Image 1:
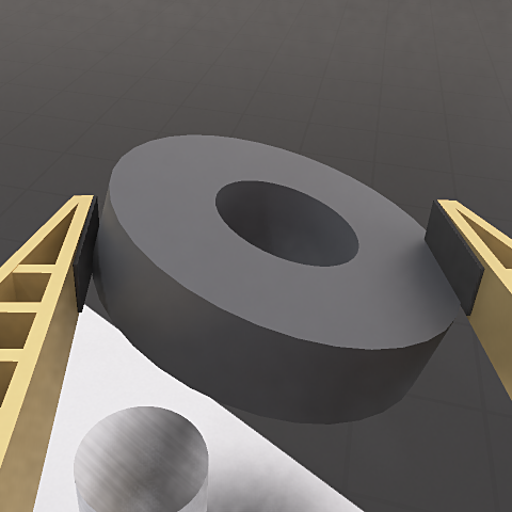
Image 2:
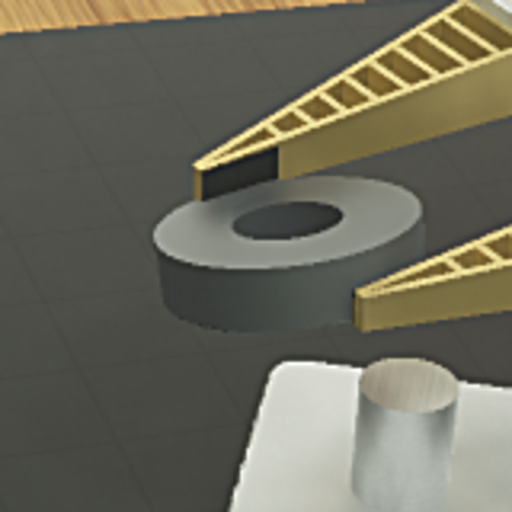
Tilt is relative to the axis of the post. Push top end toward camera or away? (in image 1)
toward
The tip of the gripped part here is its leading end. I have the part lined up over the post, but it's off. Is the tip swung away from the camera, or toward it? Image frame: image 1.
Toward the camera.
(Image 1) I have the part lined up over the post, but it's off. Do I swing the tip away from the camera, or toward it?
Away from the camera.
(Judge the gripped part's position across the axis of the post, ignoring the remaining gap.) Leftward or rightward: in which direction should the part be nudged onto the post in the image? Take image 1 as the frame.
Leftward
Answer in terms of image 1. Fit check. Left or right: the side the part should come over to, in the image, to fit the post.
Left
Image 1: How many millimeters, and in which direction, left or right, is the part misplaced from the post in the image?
17.4 mm, right
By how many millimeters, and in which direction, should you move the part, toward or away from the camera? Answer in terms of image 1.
17.6 mm toward the camera
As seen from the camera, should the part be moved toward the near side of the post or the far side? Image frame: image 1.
near
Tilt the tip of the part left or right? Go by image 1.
Right
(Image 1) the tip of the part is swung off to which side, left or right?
left
